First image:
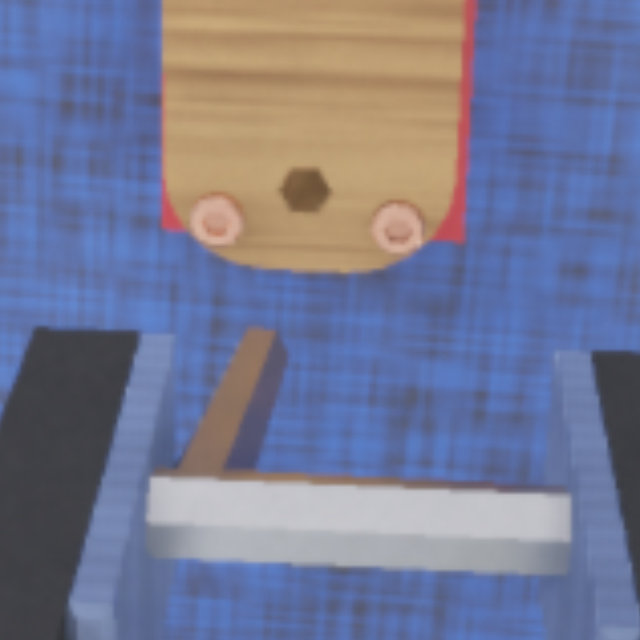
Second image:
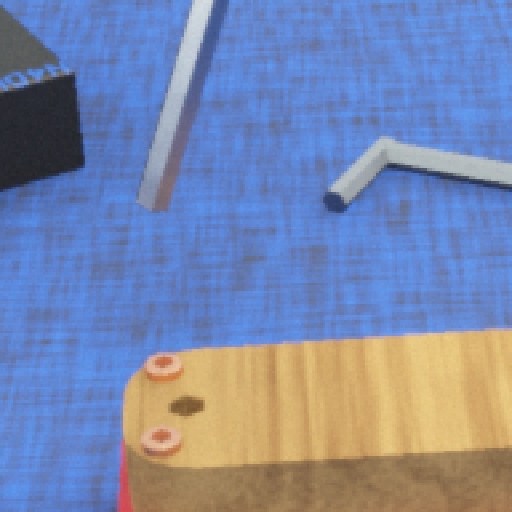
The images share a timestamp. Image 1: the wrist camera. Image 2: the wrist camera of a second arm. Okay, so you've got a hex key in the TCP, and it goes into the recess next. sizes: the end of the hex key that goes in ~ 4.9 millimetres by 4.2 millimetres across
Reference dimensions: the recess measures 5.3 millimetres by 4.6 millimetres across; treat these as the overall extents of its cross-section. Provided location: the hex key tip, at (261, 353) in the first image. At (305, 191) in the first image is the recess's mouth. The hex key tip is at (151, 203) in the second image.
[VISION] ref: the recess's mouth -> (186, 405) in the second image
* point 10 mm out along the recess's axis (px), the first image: (299, 233)
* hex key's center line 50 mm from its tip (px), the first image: (207, 485)
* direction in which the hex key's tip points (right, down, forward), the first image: [0.02, 0.02, 1.00]
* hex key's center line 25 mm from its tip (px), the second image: (201, 33)
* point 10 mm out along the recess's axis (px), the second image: (180, 343)
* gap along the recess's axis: 30.3 mm
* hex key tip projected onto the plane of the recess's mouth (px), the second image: (171, 398)
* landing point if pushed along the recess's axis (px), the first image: (285, 209)

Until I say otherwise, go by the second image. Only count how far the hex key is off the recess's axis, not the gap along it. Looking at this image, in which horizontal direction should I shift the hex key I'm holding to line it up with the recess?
To the right.

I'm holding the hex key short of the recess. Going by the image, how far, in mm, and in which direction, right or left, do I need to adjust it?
1.9 mm, right

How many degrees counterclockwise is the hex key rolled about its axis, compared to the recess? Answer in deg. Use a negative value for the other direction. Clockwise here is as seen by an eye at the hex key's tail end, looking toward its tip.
0

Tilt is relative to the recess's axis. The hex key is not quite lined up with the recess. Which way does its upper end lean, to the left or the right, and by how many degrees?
To the right, 19°

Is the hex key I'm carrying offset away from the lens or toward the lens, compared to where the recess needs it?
It's offset away from the lens.
